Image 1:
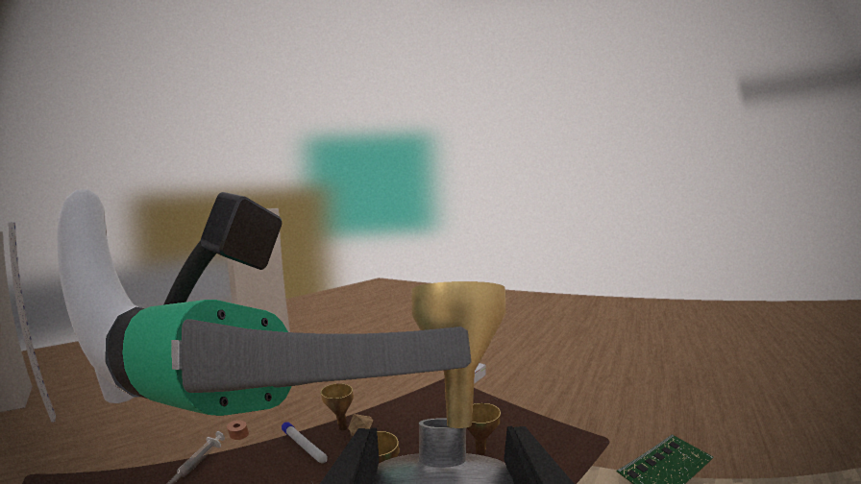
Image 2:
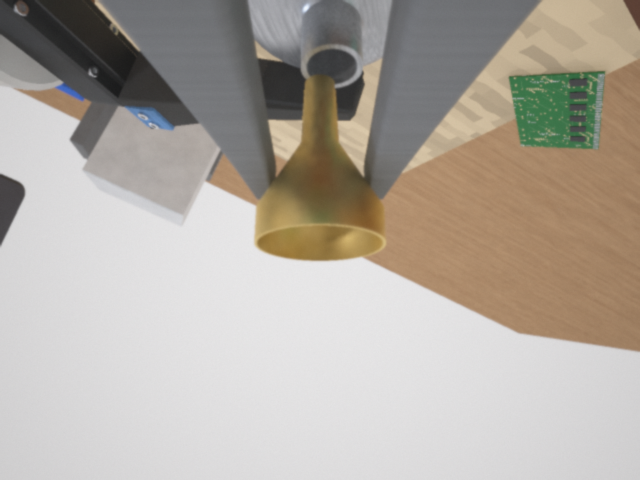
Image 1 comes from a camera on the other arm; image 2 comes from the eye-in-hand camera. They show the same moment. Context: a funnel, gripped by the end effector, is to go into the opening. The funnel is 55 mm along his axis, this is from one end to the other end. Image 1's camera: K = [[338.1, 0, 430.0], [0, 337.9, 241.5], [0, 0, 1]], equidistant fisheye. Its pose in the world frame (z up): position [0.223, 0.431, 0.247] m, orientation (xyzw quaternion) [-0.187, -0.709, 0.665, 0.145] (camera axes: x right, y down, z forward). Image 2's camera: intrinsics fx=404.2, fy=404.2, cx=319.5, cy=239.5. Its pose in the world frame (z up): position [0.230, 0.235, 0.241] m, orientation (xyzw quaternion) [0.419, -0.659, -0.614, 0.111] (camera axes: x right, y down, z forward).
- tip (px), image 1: (459, 425)
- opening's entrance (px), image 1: (442, 423)
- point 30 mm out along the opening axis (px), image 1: (442, 351)
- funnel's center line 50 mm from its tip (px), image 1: (458, 301)
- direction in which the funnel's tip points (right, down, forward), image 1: [0.00, 0.95, -0.30]
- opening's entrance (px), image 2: (331, 67)
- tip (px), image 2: (320, 84)
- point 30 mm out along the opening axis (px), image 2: (332, 154)
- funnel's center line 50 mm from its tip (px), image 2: (320, 230)
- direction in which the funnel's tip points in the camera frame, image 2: [0.00, -0.96, 0.29]
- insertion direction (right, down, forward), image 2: [0.00, -0.96, 0.29]
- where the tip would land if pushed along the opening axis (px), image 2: (320, 84)
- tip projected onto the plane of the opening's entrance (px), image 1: (459, 425)
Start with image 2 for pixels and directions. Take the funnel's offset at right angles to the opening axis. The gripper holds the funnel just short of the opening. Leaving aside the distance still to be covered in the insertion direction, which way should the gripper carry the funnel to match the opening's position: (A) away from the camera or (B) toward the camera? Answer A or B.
B
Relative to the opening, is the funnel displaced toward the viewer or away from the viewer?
Away from the viewer
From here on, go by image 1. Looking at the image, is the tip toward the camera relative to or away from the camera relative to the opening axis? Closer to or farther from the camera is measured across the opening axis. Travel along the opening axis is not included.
toward
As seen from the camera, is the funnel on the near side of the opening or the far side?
near
